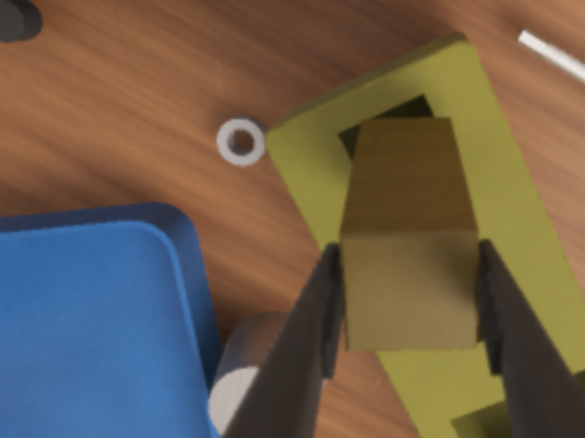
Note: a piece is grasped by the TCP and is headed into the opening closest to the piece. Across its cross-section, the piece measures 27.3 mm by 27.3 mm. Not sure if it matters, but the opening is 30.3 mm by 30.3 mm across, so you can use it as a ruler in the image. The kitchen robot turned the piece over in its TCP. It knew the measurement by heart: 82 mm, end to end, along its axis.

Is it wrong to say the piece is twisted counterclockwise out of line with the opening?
Yes
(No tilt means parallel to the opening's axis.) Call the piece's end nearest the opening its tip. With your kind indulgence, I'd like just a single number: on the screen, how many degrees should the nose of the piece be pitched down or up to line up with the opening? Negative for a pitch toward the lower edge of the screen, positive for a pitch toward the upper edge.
-5°
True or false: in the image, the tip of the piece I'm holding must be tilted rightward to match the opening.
True
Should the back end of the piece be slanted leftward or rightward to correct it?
It should be slanted leftward.
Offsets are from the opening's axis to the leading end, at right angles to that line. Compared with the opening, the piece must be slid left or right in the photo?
Left
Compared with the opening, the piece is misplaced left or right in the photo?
Right
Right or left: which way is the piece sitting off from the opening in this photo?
right
